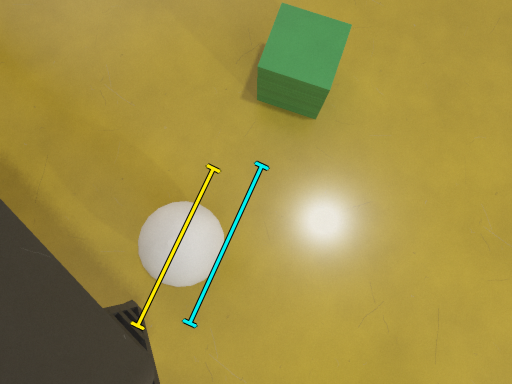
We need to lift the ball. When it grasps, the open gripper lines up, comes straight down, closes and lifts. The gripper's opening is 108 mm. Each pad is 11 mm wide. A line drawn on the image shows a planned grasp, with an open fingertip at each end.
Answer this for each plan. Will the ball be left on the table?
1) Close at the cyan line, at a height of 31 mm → Yes.
